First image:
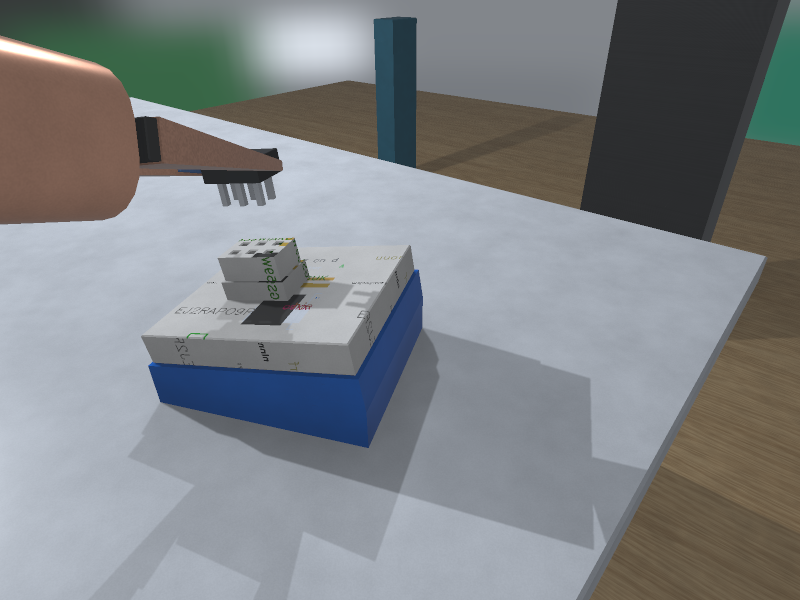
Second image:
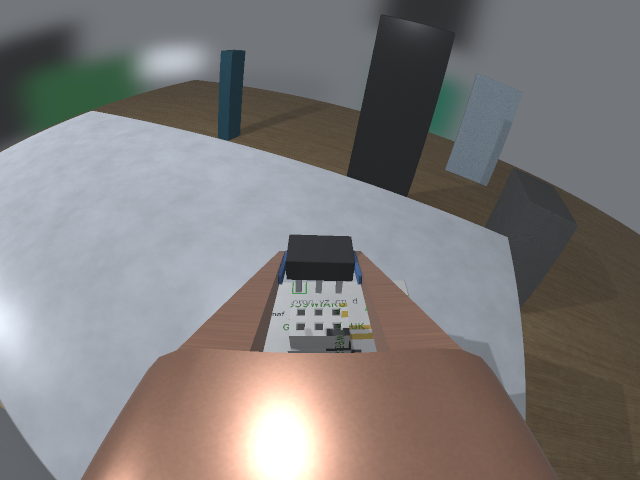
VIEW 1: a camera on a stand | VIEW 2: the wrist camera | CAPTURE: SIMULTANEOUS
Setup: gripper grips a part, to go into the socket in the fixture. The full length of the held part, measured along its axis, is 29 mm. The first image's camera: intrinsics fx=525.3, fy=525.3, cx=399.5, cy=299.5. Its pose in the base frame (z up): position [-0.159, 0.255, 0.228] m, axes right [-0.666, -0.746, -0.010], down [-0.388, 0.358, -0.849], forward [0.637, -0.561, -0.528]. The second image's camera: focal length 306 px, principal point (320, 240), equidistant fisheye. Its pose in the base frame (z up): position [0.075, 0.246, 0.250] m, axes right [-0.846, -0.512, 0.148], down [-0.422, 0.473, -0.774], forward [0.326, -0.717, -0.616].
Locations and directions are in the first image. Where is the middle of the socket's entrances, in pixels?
(256, 247)
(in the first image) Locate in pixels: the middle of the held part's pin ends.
(249, 202)
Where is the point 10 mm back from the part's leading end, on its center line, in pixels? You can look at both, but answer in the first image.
(245, 185)
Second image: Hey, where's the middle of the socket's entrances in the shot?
(319, 319)
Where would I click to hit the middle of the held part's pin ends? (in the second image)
(318, 284)
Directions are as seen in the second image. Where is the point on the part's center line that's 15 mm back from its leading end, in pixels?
(319, 266)
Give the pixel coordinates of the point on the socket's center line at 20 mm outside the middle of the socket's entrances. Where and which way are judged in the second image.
(319, 300)
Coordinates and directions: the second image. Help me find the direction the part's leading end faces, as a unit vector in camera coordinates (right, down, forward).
[-0.04, 0.81, 0.59]
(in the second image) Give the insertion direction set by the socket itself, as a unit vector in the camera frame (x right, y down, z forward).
[0.00, 0.78, 0.62]
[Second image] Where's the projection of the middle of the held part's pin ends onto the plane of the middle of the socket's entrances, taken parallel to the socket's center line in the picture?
(318, 310)
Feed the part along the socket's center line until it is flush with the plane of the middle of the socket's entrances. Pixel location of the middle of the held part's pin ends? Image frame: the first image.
(262, 242)
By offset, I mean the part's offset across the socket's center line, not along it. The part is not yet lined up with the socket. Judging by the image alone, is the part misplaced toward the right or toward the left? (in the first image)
Toward the right
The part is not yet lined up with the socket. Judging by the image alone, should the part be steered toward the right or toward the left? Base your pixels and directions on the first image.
Toward the left
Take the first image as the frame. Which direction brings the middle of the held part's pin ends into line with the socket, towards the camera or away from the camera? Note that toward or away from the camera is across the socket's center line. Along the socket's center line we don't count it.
Towards
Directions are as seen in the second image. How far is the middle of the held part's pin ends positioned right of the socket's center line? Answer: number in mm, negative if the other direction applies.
-0.3
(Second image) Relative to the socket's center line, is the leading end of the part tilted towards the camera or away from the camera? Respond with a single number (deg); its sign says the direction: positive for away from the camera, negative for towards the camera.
-2
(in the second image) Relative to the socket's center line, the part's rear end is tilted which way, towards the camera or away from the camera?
Away
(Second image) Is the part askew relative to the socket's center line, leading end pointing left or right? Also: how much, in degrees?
2° left
